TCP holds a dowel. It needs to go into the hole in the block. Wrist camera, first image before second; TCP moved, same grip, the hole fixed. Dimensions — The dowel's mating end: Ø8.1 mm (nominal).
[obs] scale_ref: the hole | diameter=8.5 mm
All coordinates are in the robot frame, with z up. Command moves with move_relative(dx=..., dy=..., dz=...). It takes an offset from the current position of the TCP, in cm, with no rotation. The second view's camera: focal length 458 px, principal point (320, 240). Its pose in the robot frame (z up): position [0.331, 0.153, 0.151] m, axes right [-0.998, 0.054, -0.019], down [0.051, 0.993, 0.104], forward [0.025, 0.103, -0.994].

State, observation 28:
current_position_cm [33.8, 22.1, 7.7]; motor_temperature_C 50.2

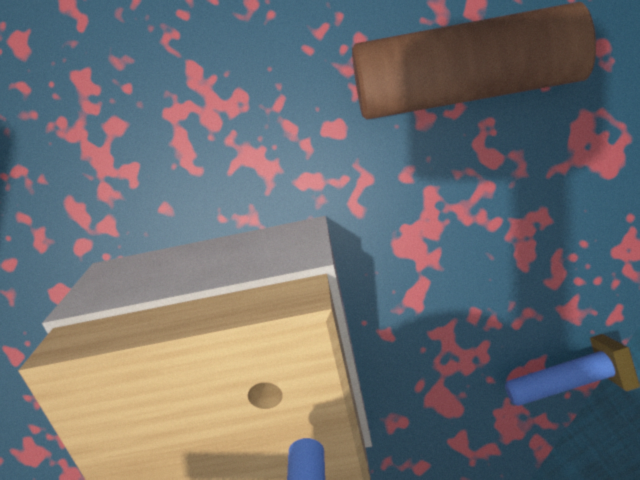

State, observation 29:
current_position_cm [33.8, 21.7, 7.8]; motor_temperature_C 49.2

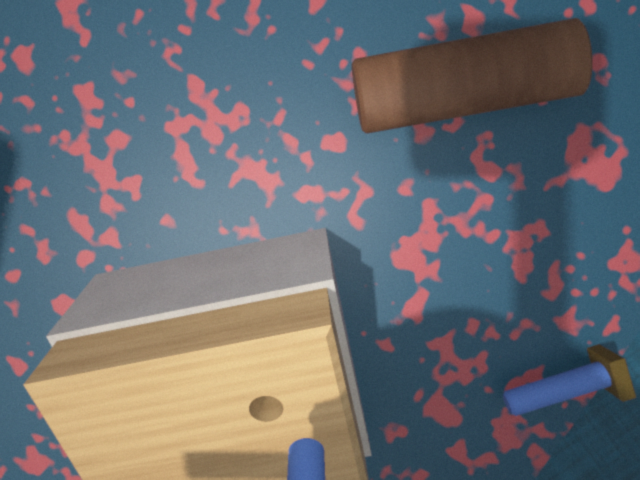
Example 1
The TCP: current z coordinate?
7.8 cm

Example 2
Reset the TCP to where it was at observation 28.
move_relative(dx=0.0, dy=0.4, dz=-0.1)
